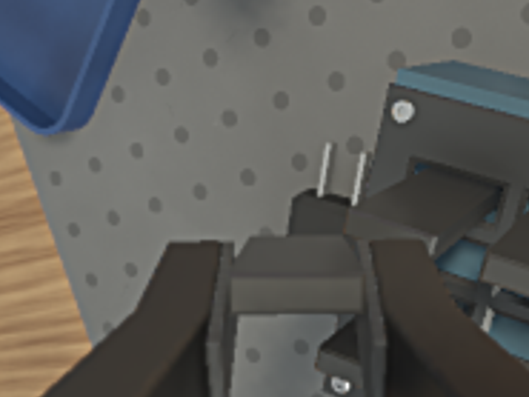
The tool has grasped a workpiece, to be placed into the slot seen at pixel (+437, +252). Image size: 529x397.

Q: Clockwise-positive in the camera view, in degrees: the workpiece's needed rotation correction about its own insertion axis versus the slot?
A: 14.1°
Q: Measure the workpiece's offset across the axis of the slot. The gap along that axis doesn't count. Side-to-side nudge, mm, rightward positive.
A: 16.1 mm
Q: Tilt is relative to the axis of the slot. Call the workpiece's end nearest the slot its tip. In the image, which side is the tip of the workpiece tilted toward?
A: Left
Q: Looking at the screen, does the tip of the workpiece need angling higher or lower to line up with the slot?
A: Higher
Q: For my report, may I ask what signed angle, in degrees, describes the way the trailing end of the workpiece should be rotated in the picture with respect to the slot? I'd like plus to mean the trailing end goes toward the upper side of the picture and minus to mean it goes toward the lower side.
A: -9.4°
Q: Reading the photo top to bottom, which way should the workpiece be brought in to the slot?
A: Toward the bottom
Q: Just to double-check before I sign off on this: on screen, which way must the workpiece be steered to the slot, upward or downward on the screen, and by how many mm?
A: Downward, 10.9 mm
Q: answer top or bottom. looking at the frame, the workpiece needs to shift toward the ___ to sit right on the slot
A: bottom
